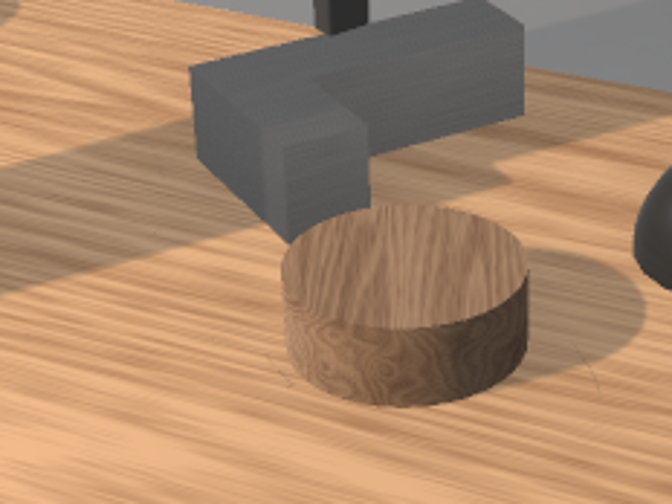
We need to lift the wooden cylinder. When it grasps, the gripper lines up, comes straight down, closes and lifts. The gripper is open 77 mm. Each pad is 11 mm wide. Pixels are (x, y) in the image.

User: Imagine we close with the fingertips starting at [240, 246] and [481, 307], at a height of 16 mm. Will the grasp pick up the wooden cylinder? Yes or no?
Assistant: No
